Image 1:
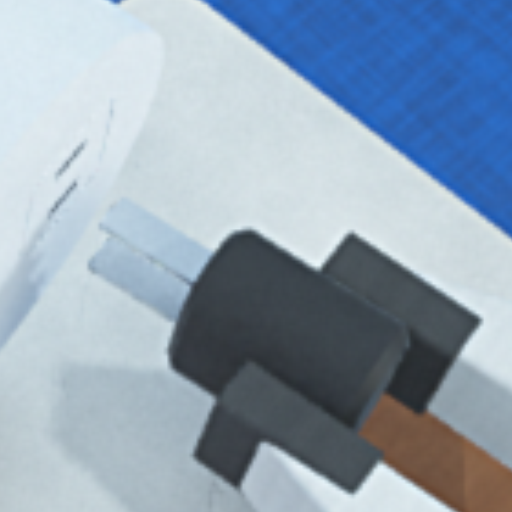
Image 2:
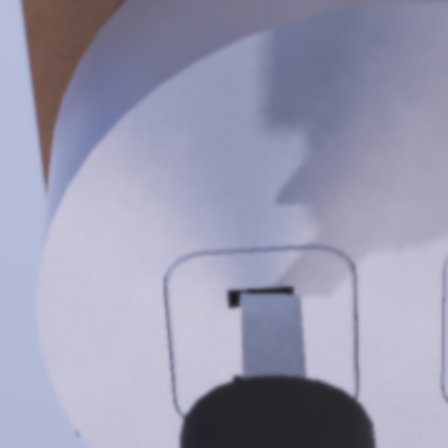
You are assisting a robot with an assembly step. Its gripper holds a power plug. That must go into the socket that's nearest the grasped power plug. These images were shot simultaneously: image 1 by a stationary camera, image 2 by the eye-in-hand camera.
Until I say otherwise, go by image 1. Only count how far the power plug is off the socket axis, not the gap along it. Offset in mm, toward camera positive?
-6 mm
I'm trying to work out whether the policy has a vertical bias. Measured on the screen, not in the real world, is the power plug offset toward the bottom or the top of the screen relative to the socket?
Bottom
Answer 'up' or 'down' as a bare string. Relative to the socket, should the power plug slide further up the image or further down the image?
up
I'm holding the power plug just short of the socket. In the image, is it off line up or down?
down
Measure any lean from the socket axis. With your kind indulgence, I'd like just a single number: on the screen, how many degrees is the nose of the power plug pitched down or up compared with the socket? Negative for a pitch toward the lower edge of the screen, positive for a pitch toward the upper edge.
-2°
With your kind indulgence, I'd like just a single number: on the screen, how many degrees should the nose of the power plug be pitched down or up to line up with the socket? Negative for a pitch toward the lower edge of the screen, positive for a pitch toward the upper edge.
+2°
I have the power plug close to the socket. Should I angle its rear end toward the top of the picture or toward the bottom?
Bottom
